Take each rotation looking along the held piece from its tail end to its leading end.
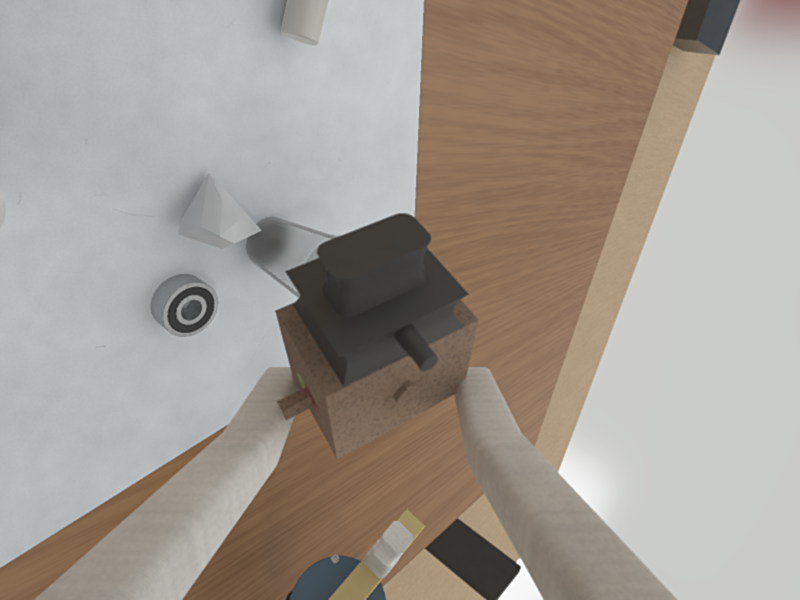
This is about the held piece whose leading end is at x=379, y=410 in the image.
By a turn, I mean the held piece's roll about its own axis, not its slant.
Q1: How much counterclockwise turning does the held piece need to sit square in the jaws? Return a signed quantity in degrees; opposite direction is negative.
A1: -31
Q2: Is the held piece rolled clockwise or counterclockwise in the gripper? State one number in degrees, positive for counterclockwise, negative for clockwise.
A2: 31
